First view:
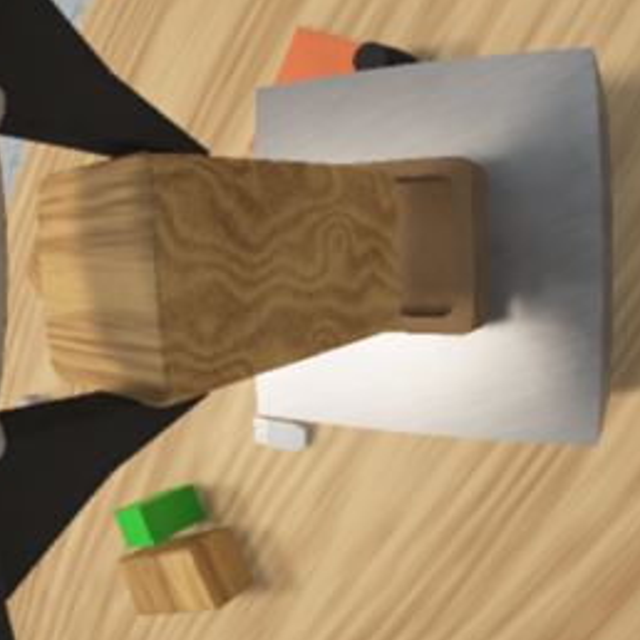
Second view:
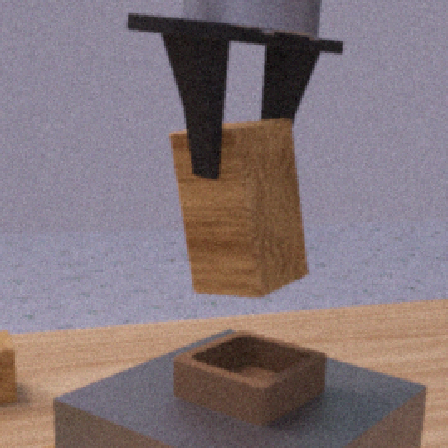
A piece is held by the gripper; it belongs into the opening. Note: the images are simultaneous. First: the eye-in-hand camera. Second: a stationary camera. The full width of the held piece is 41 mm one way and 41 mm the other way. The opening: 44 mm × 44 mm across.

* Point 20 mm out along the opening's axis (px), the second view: (253, 316)
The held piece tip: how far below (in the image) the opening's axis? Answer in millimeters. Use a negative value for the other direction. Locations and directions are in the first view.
1.6
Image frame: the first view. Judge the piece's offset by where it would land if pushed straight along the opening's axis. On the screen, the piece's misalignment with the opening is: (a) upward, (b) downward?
(b) downward
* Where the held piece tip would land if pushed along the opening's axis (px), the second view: (249, 356)
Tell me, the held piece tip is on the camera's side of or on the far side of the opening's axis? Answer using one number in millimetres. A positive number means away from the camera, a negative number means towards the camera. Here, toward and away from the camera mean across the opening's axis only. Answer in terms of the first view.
0.4
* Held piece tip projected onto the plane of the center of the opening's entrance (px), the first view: (387, 251)
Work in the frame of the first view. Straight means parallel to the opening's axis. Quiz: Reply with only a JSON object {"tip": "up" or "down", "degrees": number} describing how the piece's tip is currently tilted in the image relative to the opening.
{"tip": "up", "degrees": 4.8}
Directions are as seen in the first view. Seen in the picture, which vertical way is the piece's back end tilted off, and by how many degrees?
Down, 4.8°
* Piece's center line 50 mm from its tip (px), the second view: (237, 176)
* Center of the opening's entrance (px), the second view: (251, 356)
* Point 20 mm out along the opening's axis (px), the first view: (361, 245)
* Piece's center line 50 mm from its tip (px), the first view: (184, 268)
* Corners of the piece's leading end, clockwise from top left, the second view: (191, 292), (244, 270), (310, 274), (260, 298)
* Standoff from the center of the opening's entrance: 36.8 mm
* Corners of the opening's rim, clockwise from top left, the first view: (327, 181), (454, 173), (455, 318), (328, 314)
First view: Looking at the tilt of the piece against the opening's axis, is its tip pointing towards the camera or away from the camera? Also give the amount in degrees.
Towards, 8.4°
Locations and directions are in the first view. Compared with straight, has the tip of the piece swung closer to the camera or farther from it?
closer
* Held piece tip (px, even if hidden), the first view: (332, 250)
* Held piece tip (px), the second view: (251, 283)
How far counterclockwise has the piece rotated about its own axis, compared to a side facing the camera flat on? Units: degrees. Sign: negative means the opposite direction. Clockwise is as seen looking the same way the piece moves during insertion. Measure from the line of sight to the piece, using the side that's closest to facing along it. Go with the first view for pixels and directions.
-4.8
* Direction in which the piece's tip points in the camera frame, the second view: [0.11, 0.95, 0.28]
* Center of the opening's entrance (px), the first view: (388, 246)
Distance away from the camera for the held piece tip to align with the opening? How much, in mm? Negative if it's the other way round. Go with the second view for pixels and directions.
1.0
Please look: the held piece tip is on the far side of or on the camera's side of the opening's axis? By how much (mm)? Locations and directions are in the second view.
Camera's side, 1.0 mm
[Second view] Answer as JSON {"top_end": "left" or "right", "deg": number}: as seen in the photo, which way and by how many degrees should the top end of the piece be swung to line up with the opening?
{"top_end": "right", "deg": 9.5}
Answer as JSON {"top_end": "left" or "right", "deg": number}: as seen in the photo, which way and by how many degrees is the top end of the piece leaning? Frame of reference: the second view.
{"top_end": "left", "deg": 9.5}
